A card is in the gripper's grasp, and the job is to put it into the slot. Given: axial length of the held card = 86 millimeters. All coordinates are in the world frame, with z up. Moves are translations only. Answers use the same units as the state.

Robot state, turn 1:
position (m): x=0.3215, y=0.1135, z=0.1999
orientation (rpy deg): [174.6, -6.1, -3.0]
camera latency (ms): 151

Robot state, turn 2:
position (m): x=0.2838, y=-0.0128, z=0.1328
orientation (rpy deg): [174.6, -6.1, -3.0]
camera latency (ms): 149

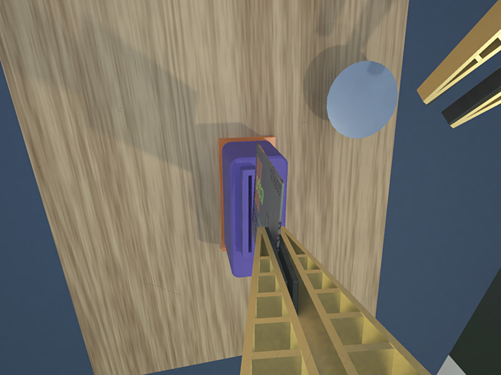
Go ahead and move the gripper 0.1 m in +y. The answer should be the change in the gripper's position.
x=0.0000, y=0.1000, z=0.0000
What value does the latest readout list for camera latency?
149 ms
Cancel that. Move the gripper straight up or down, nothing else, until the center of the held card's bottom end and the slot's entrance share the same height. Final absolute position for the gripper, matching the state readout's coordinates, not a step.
x=0.2838, y=-0.0128, z=0.1217
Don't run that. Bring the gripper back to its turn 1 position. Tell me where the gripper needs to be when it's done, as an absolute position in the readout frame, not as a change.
x=0.3215, y=0.1135, z=0.1999
